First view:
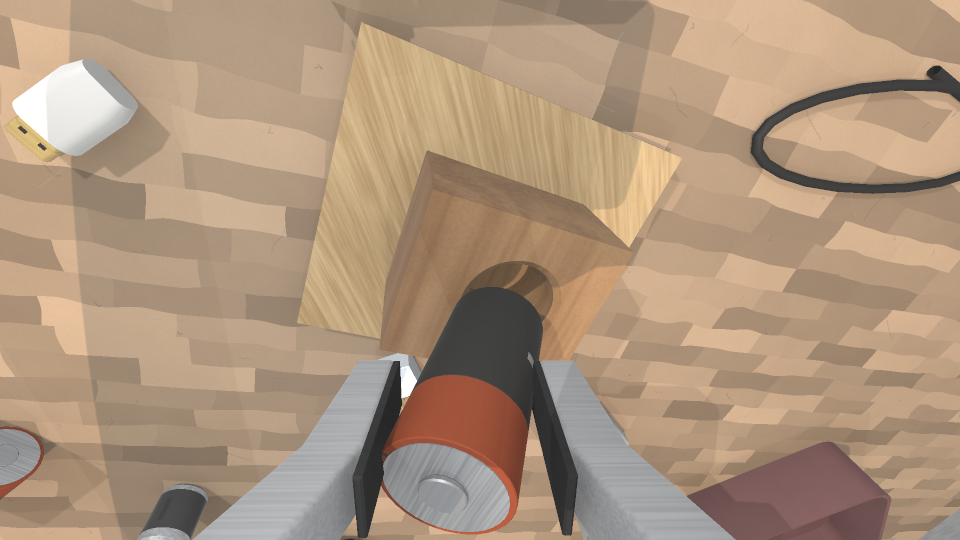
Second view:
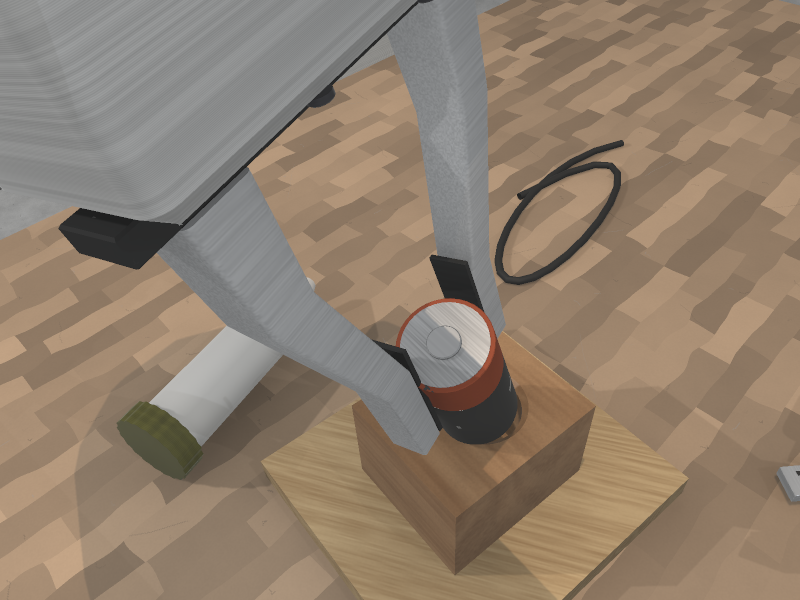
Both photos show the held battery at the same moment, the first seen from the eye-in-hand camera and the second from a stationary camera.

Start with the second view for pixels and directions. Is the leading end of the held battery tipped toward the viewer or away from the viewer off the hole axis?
Away
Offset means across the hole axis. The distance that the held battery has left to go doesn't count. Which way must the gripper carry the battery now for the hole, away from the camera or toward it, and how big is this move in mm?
Away from the camera, 6 mm.
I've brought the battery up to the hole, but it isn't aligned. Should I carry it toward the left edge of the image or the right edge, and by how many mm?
The right edge, 1 mm
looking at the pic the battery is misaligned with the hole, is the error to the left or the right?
to the left
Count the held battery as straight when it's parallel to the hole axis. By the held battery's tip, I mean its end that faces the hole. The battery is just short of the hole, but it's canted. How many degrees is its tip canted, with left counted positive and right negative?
-10°
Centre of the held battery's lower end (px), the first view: (496, 326)
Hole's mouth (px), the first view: (510, 306)
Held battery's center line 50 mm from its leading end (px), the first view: (444, 490)
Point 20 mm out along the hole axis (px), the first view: (528, 351)
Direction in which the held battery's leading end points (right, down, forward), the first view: [0.22, -0.46, 0.86]
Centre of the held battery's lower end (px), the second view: (476, 404)
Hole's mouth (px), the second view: (480, 404)
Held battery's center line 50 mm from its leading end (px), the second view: (444, 343)
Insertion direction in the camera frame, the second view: [0.03, 0.71, 0.70]
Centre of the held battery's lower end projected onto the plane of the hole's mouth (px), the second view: (475, 417)
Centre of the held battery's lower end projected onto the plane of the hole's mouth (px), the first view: (492, 311)
